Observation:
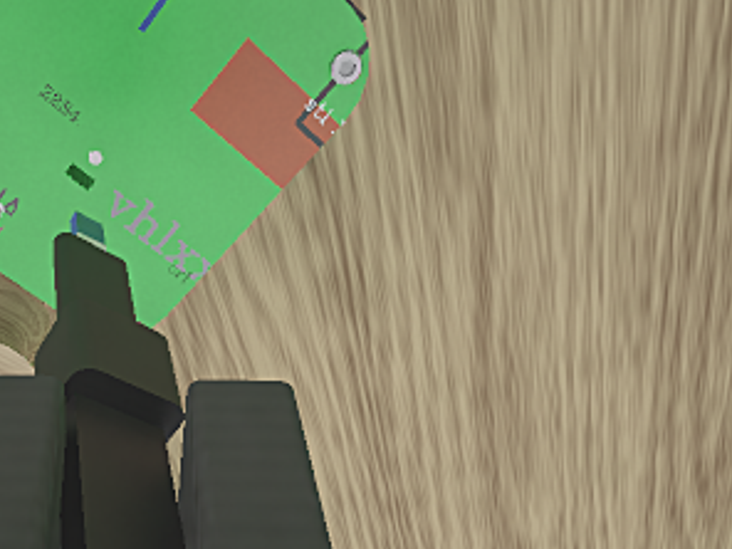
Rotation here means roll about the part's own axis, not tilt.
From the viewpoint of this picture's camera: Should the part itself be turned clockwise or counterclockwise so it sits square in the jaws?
Counterclockwise

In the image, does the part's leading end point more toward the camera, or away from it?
Away
